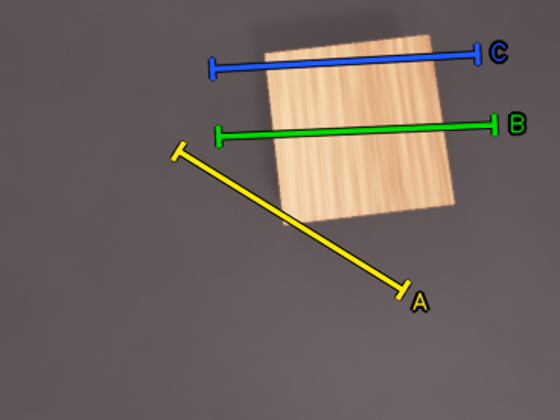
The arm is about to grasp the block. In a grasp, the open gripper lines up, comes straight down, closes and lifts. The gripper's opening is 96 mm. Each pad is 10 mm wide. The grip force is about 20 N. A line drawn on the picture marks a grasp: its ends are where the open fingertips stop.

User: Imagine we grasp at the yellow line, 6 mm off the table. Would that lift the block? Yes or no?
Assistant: No
